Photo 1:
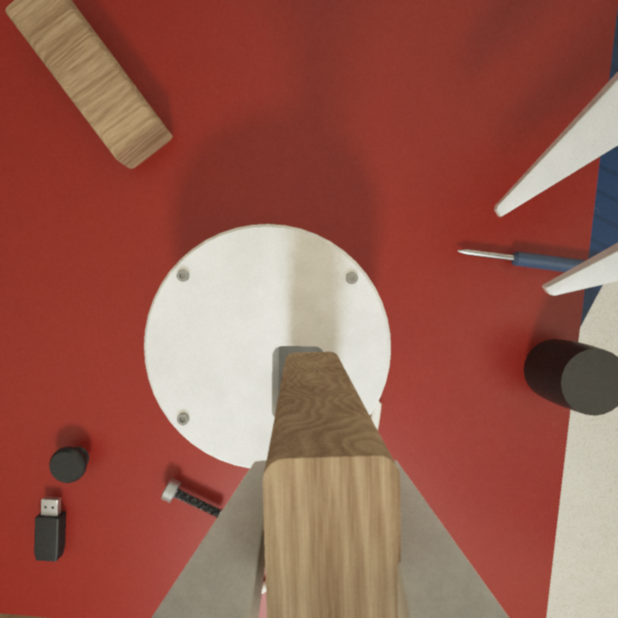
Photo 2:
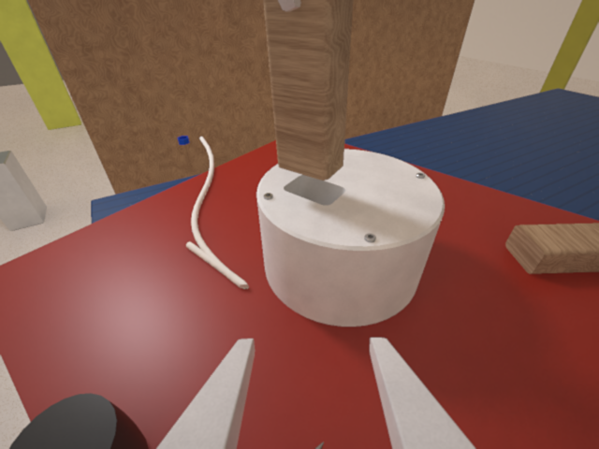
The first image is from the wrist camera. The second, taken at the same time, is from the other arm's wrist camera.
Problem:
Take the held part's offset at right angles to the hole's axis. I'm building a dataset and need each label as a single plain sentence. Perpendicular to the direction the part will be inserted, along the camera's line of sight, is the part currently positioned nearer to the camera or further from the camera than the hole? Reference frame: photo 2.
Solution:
It is positioned nearer to the camera.

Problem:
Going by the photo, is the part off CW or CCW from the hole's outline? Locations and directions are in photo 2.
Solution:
It's off 2° CCW.

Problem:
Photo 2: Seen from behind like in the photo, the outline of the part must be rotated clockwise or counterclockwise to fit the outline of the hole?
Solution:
clockwise

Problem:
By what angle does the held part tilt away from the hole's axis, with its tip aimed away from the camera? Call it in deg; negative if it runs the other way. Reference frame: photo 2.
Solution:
1

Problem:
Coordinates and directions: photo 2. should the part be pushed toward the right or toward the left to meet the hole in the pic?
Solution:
toward the right

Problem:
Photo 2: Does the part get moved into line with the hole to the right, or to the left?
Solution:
right

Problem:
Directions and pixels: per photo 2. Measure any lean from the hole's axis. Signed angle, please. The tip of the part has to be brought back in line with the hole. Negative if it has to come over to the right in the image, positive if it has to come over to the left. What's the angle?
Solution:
2°

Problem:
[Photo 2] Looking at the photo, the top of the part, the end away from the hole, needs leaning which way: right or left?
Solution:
right
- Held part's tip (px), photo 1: (312, 391)
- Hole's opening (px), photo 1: (298, 383)
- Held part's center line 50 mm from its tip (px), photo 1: (317, 428)
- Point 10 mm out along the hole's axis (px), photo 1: (297, 387)
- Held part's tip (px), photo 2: (310, 165)
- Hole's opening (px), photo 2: (314, 188)
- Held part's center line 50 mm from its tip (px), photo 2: (309, 85)
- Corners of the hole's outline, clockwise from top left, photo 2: (280, 188), (302, 173), (348, 188), (328, 207)
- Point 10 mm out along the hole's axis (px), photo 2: (314, 176)
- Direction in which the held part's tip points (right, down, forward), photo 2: [0.04, 0.78, 0.63]
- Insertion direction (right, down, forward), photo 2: [0.01, 0.79, 0.62]
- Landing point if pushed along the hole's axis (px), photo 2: (310, 194)
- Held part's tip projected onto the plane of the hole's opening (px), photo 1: (312, 380)
